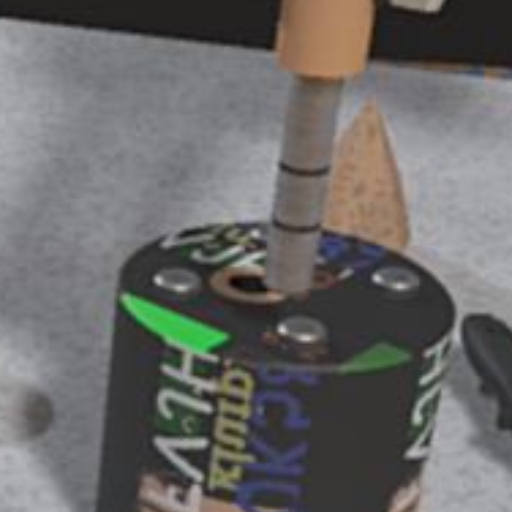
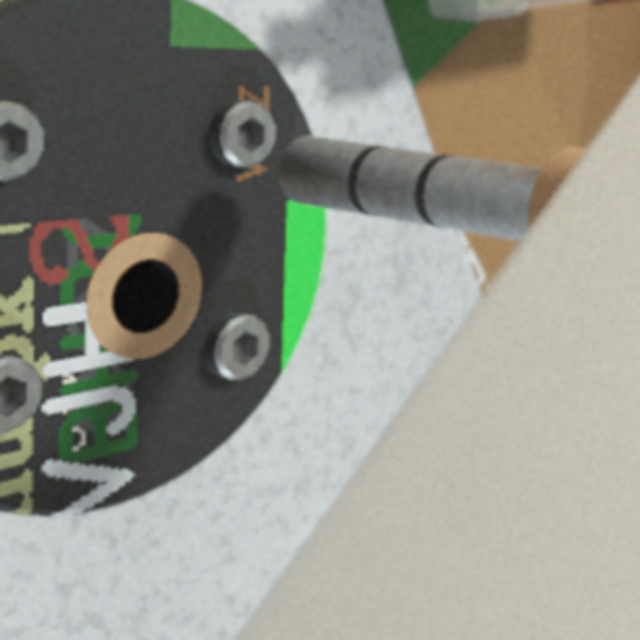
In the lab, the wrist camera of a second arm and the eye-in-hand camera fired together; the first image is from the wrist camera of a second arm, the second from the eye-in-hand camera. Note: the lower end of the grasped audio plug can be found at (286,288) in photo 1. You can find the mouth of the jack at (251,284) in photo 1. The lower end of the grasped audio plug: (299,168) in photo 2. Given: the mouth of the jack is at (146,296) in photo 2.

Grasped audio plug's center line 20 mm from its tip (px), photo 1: (308,140)
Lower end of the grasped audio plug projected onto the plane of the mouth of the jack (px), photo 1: (279,335)

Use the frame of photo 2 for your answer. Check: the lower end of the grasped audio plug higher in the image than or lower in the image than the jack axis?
Higher
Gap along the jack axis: 6.7 mm
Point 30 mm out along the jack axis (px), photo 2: (413,352)
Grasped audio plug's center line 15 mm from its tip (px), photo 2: (427,188)

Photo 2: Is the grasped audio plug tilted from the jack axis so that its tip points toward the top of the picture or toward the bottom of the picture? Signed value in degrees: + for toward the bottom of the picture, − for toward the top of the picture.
0
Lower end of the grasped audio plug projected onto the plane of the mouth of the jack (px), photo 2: (245,160)
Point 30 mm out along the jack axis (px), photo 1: (280,71)

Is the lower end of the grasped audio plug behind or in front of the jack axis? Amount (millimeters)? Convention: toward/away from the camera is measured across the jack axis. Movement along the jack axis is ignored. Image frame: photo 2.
7.0 mm behind
